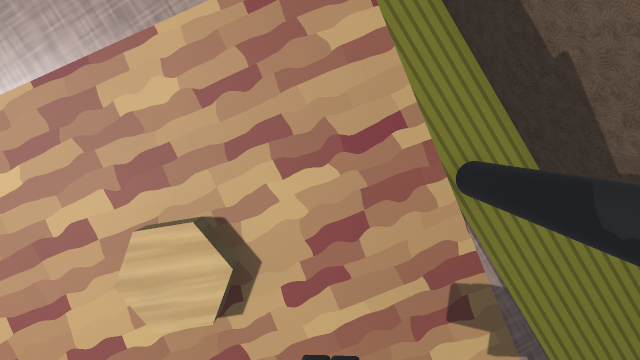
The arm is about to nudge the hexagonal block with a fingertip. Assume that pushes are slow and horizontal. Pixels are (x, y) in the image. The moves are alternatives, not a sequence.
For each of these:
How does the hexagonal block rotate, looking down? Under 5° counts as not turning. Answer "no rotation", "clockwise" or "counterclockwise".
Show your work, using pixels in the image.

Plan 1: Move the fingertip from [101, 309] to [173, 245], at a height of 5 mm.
Center of mass: [179, 273]
Looking along the push, its line passes 14 mm left of the center of mass.
Pushing on the left turns it clockwise.
Answer: clockwise

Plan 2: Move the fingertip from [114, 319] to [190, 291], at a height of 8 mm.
Center of mass: [179, 273]
Looking along the push, its line passes 12 mm right of the center of mass.
Pushing on the right turns it counterclockwise.
Answer: counterclockwise

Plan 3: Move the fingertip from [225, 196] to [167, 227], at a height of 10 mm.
Center of mass: [179, 273]
Looking along the push, its line passes 25 mm right of the center of mass.
Pushing on the right turns it counterclockwise.
Answer: counterclockwise

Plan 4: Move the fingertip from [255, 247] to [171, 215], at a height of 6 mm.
Center of mass: [179, 273]
Looking along the push, its line passes 28 mm right of the center of mass.
Pushing on the right turns it counterclockwise.
Answer: counterclockwise

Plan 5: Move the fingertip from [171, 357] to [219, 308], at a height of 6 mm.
Center of mass: [179, 273]
Looking along the push, its line passes 30 mm right of the center of mass.
Pushing on the right turns it counterclockwise.
Answer: counterclockwise
